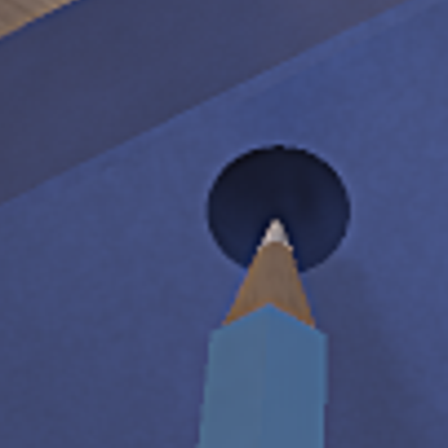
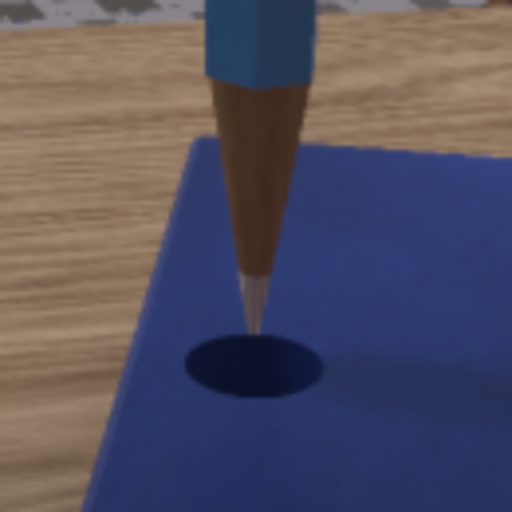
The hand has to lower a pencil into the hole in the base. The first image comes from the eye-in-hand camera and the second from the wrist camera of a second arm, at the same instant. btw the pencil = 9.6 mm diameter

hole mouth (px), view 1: (278, 211)
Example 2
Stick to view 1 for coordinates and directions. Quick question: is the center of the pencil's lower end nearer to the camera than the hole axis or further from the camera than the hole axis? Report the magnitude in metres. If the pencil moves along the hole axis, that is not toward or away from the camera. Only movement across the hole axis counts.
0.0001 m nearer
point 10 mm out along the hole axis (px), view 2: (258, 258)
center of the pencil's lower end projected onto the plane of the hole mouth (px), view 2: (252, 365)
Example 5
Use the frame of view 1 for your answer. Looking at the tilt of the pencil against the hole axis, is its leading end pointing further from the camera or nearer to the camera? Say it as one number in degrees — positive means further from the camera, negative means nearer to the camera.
0.4
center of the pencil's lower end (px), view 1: (276, 226)
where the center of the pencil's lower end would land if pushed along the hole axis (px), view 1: (277, 210)
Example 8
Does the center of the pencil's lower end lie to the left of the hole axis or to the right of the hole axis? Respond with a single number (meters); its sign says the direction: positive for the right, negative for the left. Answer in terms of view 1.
-0.0001
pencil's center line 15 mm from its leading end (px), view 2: (258, 165)
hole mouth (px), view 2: (254, 365)
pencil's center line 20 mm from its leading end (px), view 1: (269, 343)
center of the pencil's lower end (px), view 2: (253, 331)
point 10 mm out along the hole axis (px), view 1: (275, 265)
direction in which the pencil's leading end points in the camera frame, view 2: [-0.07, 0.86, 0.50]
